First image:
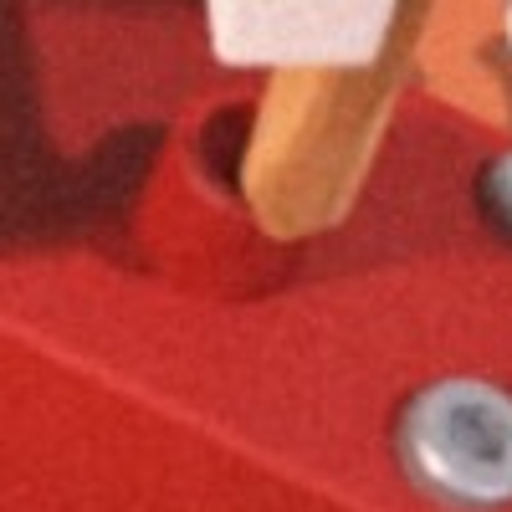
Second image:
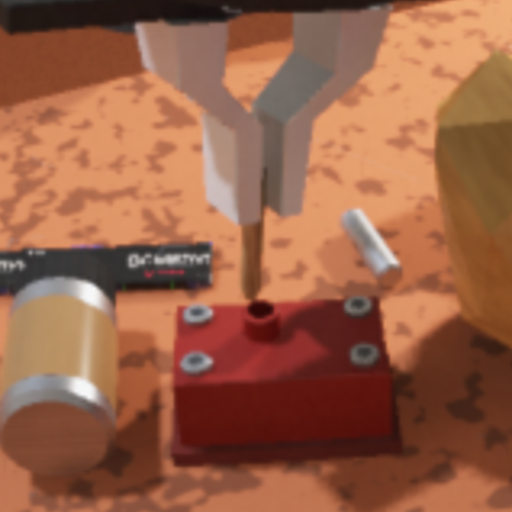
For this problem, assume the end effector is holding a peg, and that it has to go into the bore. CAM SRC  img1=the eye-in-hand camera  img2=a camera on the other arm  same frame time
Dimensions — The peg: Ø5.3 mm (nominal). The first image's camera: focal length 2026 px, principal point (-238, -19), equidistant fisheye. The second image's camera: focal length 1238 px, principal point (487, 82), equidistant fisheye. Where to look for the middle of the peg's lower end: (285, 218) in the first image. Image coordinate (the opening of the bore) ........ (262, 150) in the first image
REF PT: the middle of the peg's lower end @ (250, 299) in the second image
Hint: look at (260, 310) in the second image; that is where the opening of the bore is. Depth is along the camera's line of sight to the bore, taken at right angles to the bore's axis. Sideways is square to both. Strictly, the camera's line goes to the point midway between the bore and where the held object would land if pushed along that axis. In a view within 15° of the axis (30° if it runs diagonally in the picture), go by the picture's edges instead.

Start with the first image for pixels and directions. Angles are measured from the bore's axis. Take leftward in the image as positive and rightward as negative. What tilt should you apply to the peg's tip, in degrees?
5°
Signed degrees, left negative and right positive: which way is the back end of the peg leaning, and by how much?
-5°
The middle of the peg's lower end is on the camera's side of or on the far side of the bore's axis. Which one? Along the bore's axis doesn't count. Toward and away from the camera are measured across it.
Camera's side
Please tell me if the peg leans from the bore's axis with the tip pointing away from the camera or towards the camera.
Away
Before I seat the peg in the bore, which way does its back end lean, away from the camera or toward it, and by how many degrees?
Toward the camera, by 11 degrees.
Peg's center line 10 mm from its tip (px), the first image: (331, 94)
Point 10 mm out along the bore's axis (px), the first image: (335, 6)
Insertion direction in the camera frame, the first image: [-0.16, 0.70, 0.70]
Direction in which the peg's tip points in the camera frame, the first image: [0.01, 0.62, 0.79]
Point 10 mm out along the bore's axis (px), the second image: (257, 276)
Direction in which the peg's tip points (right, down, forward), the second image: [-0.10, 0.95, 0.29]
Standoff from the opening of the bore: 0.4 mm
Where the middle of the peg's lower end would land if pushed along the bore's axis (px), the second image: (250, 300)
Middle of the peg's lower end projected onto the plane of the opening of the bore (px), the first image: (282, 223)
